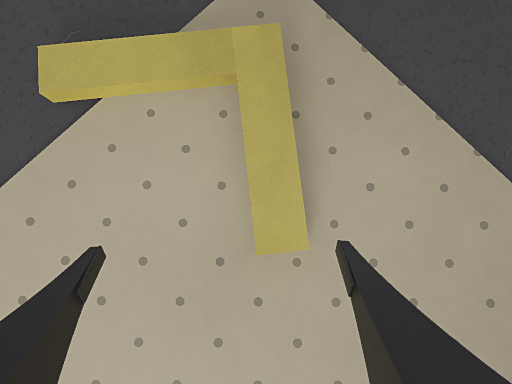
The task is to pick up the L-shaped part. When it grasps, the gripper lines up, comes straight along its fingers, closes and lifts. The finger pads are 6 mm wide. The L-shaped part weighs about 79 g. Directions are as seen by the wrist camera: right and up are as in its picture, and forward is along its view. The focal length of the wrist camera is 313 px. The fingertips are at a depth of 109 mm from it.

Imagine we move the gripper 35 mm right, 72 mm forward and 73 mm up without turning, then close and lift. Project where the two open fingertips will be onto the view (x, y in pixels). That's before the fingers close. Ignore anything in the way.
(225, 100) and (364, 98)

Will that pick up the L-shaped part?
Yes.

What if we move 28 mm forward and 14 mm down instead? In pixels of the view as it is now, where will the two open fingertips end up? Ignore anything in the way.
(134, 270) and (320, 266)

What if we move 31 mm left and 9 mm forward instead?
(35, 246) and (249, 241)

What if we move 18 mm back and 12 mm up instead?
(73, 219) and (351, 213)

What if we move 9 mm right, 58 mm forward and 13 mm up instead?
(173, 206) and (325, 203)
